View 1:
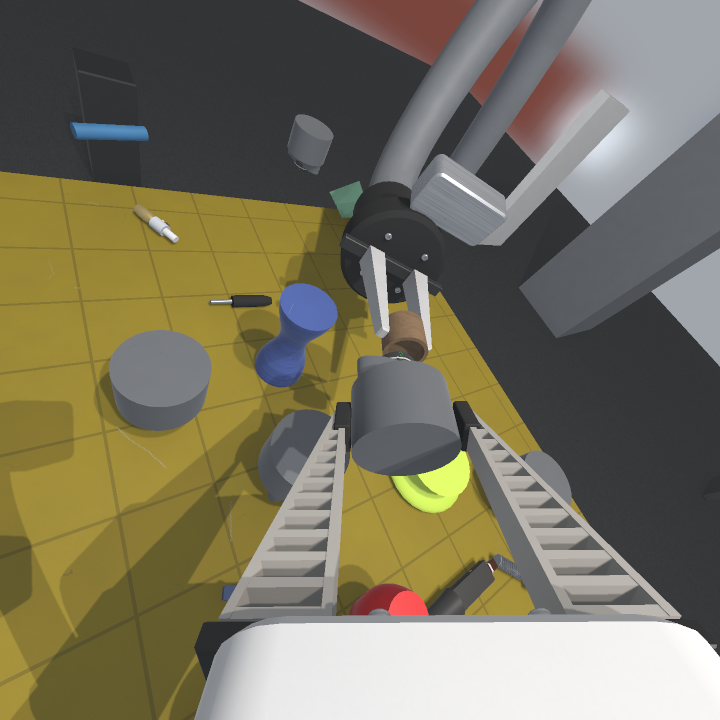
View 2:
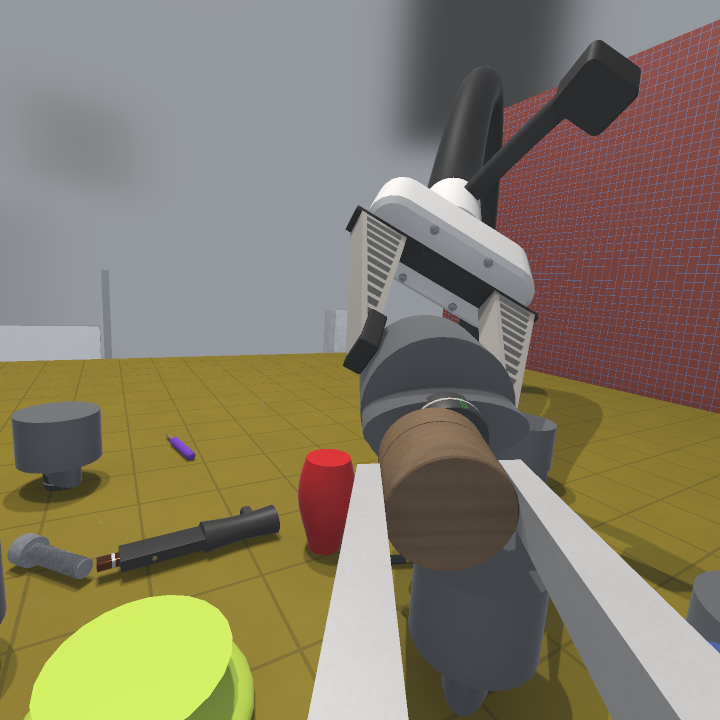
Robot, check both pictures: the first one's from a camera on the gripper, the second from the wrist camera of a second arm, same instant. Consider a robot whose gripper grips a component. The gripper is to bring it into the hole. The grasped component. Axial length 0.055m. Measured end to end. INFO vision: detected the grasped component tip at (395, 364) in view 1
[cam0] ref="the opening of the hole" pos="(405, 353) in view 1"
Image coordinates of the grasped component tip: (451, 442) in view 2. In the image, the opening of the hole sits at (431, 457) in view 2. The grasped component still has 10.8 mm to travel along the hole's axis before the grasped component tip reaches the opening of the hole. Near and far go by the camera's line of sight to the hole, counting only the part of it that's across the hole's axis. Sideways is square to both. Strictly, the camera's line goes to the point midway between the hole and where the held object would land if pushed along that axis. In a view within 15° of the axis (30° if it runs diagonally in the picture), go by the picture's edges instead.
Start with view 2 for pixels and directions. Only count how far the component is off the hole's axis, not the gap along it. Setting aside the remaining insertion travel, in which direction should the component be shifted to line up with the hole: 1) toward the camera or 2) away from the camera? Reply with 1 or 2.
1
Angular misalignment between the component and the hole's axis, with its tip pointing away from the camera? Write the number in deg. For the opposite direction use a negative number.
0.9
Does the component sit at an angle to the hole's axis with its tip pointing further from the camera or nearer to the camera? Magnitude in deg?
Further, 0.9°
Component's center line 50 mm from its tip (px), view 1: (404, 442)
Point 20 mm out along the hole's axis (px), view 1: (409, 379)
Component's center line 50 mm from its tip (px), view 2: (423, 380)
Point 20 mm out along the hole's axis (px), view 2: (419, 423)
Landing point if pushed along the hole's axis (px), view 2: (460, 461)
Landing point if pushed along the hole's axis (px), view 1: (393, 350)
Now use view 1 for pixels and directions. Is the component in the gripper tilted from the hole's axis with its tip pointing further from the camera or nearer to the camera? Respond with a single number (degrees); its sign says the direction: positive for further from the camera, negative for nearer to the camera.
0.7
